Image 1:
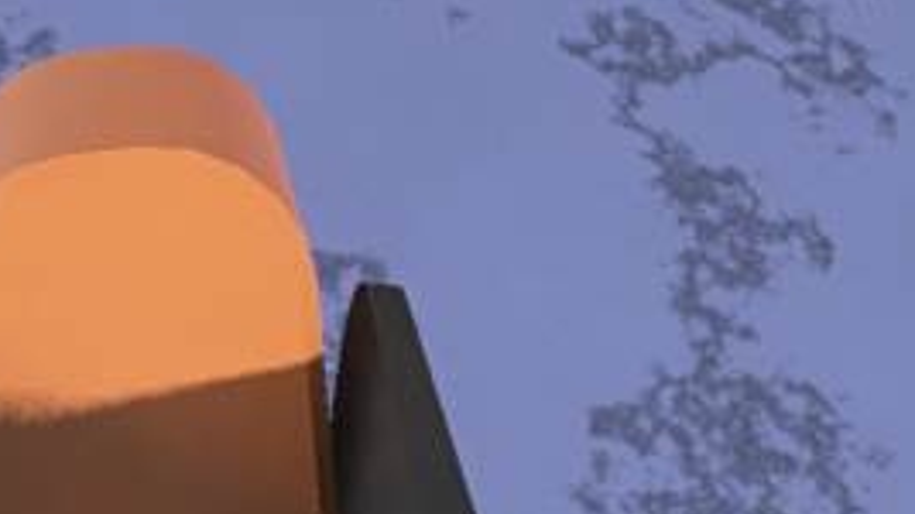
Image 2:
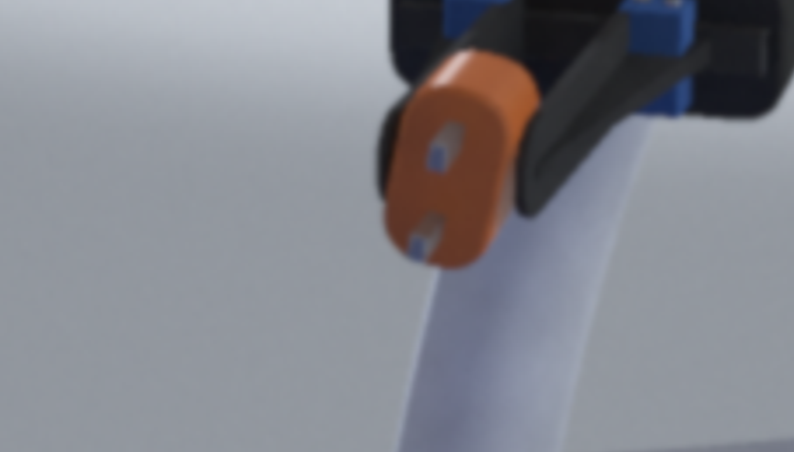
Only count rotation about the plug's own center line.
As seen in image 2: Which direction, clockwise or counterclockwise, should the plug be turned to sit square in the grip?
counterclockwise
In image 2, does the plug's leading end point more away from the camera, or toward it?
toward
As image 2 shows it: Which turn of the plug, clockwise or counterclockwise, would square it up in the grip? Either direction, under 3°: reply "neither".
counterclockwise
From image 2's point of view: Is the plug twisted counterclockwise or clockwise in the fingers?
clockwise
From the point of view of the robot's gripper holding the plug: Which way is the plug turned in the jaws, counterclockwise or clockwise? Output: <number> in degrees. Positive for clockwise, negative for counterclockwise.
-12.3
